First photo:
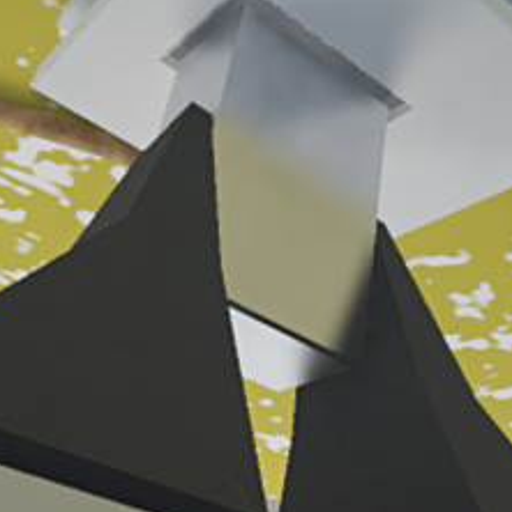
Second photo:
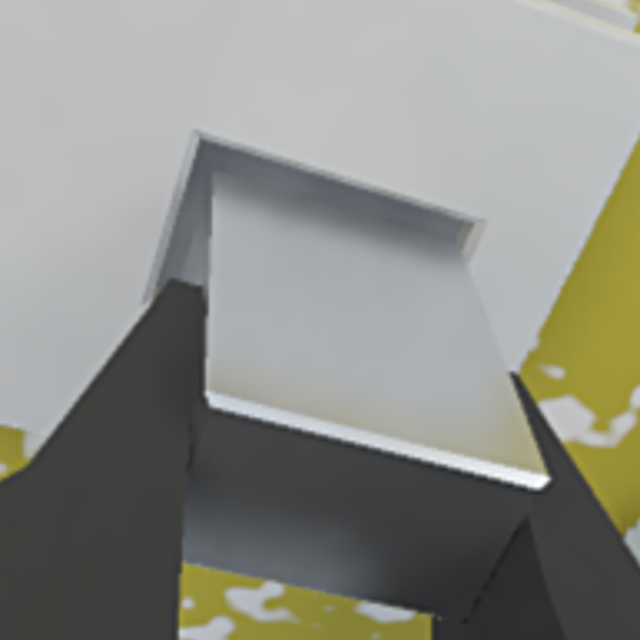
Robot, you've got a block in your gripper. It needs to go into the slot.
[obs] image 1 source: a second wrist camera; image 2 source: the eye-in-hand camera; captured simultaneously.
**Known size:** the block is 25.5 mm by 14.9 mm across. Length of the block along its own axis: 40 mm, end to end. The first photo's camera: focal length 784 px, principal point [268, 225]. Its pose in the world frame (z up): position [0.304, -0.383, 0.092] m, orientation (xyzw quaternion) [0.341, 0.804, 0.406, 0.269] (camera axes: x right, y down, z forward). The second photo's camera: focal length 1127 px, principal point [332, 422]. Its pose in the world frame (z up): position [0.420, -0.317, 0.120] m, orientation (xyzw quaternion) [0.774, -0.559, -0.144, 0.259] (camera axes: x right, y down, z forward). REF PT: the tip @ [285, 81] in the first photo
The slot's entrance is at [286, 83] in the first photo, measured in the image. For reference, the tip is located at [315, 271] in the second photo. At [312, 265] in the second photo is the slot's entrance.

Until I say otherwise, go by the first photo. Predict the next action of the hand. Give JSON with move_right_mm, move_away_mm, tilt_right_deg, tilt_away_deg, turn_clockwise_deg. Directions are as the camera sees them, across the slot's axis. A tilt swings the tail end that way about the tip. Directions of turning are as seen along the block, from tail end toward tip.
{"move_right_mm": 0.2, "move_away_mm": 0.6, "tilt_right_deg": 0, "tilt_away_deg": 0, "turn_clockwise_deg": 0}
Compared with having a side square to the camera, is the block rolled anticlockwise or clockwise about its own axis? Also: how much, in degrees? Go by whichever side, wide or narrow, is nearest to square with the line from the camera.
Clockwise, 32.3°
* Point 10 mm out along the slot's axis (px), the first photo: [275, 139]
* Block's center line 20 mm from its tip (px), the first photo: [261, 198]
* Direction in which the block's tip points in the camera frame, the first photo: [0.16, -0.83, 0.53]
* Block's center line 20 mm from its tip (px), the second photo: [328, 376]
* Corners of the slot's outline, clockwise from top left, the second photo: [199, 141], [476, 227], [409, 373], [151, 303]
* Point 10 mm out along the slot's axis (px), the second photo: [317, 313]
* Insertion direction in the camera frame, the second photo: [-0.07, -0.56, 0.82]
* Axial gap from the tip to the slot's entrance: 0 mm
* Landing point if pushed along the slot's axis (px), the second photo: [315, 270]
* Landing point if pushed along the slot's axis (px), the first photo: [285, 80]
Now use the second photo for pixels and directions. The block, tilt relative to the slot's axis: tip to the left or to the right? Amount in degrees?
Left, 0.3°
